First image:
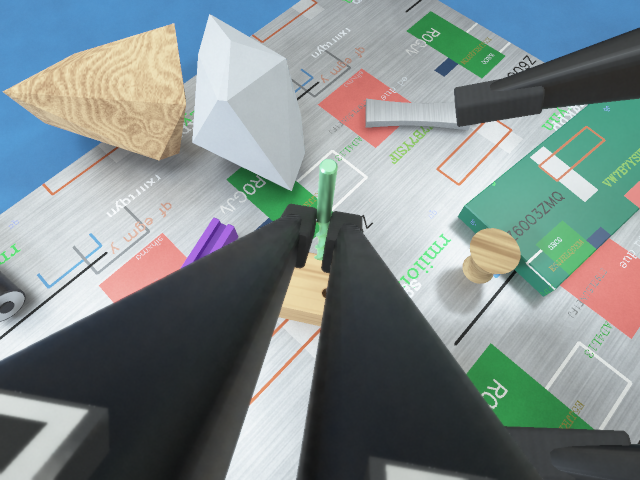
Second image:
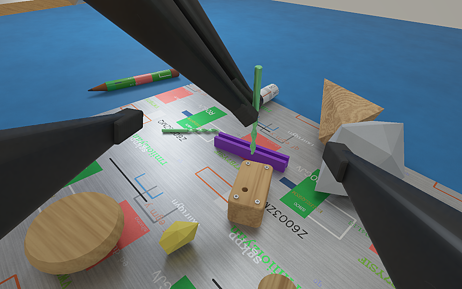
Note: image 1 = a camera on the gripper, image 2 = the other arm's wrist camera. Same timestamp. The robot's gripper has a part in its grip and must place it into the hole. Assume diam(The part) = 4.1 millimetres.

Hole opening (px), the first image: (327, 293)
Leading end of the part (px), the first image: (319, 257)
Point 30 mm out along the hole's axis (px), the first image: (327, 268)
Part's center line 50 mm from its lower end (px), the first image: (326, 191)
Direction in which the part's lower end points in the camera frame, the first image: [-0.03, 0.38, 0.93]
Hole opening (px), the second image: (244, 189)
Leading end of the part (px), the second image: (252, 152)
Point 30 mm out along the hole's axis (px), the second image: (248, 159)
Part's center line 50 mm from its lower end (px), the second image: (257, 86)
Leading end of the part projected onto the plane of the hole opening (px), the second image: (248, 186)
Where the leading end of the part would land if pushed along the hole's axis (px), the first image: (320, 287)

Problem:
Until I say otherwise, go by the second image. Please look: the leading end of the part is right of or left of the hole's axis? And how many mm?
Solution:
Right, 2.4 mm

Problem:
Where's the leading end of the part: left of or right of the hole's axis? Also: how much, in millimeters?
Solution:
Right, 2.4 mm

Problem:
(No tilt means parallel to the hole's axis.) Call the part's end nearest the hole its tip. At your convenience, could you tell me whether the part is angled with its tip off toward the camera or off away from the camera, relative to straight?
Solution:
Away

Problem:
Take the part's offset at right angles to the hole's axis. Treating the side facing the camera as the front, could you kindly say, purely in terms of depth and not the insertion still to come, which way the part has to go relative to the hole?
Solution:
Toward the front

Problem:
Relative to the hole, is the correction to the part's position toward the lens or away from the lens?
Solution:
Toward the lens

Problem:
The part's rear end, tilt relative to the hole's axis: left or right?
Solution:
Left
